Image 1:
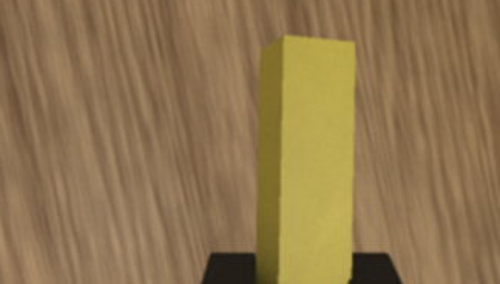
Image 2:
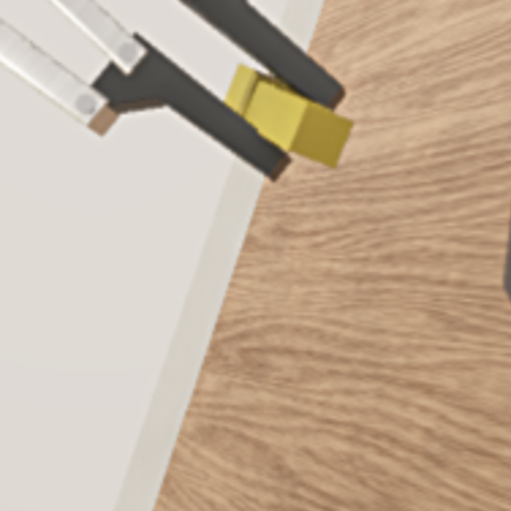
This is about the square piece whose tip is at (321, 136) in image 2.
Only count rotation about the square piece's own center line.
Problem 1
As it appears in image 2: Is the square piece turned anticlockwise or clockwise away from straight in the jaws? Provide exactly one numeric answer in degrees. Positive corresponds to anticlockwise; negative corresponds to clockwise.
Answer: 18
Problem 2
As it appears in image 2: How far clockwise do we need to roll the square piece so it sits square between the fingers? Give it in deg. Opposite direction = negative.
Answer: 18
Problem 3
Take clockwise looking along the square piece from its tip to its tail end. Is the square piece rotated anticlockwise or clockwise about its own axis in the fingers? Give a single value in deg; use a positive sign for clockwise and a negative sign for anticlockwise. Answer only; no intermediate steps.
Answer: -18
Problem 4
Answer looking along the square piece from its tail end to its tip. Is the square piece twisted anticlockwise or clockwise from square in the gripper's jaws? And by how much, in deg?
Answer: 18° clockwise
